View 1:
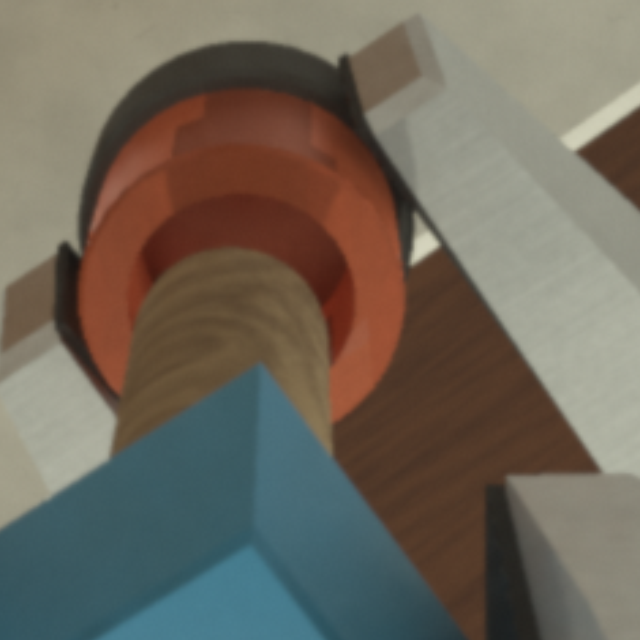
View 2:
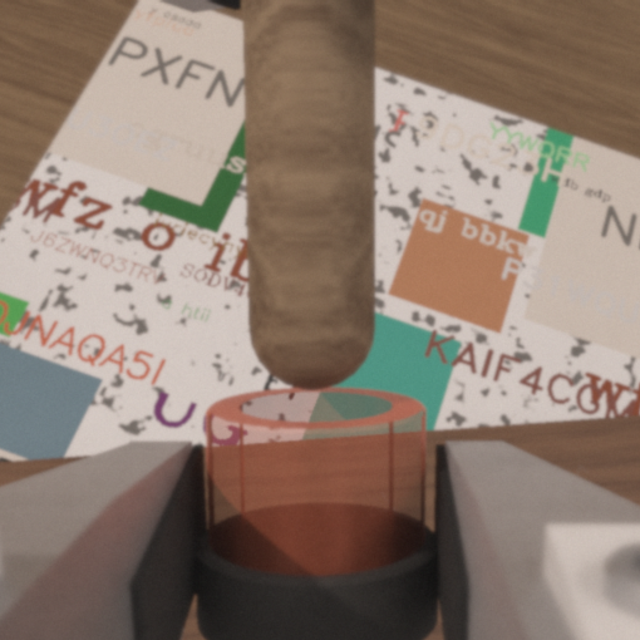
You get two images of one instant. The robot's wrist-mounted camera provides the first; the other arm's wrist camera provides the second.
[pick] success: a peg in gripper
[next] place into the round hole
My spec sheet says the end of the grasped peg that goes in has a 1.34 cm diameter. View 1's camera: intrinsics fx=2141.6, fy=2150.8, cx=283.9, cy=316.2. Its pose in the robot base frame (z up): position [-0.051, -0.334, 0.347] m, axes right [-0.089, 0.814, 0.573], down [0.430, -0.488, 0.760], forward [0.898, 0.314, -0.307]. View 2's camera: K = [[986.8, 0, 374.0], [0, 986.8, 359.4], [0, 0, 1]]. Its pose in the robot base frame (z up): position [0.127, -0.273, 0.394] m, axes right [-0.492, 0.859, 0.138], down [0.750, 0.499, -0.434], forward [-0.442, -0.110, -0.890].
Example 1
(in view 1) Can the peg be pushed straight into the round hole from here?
Yes. It's lined up and straight, so push it straight in.
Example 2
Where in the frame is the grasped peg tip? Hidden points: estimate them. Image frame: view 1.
x=232, y=310
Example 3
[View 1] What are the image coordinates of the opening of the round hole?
x=241, y=302
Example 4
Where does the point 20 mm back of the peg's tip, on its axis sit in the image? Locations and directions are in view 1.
x=223, y=428
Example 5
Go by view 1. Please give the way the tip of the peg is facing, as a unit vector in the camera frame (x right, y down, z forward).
[0.01, -0.37, 0.93]
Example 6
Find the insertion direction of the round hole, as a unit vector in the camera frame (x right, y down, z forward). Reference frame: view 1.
[0.01, -0.37, 0.93]
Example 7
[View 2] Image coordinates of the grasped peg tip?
x=312, y=387
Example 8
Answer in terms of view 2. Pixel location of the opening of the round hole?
x=316, y=405
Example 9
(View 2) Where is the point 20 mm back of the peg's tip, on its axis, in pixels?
x=311, y=199
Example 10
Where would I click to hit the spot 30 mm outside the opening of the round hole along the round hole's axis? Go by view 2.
x=314, y=119
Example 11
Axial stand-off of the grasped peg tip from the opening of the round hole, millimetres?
1.9 mm
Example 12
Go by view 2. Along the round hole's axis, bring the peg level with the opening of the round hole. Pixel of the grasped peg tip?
x=313, y=405
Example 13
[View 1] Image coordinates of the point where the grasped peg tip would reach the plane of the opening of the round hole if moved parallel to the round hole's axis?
x=233, y=301
